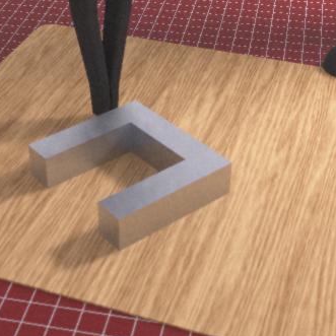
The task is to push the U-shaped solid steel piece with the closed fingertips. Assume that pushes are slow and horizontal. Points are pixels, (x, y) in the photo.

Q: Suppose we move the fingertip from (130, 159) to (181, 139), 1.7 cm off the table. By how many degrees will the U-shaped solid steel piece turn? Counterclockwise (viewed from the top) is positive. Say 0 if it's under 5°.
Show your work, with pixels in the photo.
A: In the photo, it goes mostly right.
The center of mass is at (138, 164). Projected to the push's height, it's at (138, 156).
The push's line passes through the center of mass.
Pushing right, through the center of mass, slides it with almost no turn.
Answer: 0
